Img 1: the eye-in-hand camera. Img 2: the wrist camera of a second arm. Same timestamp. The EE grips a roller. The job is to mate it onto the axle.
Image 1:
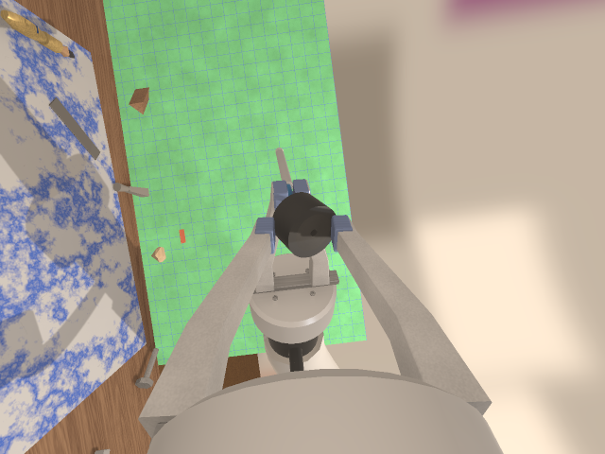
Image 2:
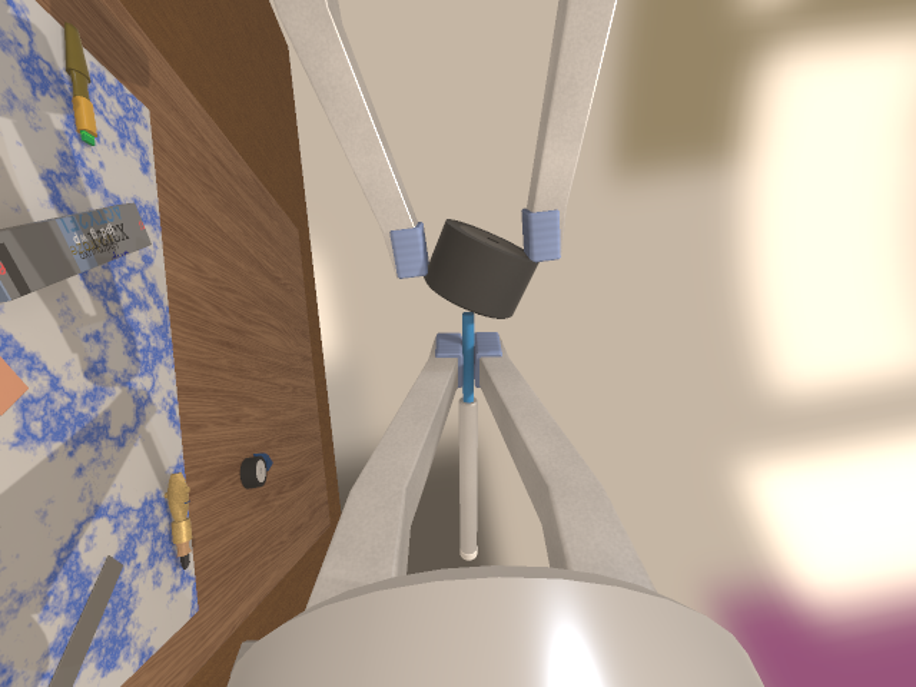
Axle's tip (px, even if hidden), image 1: [293, 209]
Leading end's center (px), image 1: [295, 216]
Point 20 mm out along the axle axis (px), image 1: [298, 226]
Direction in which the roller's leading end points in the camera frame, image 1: [-0.53, -0.47, 0.71]
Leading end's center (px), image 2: [468, 296]
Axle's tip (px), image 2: [468, 313]
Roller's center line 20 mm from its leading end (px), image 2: [492, 242]
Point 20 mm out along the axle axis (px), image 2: [468, 258]
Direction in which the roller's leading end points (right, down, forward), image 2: [-0.39, 0.85, 0.37]
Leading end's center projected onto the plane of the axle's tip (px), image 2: [468, 314]
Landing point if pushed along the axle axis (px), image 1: [294, 211]
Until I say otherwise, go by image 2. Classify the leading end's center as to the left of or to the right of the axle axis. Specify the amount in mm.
Right, 0.1 mm
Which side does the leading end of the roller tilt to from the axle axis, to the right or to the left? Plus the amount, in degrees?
Left, 23°
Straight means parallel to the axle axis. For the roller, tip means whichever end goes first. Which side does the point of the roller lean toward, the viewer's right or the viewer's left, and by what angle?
The viewer's left, 23°
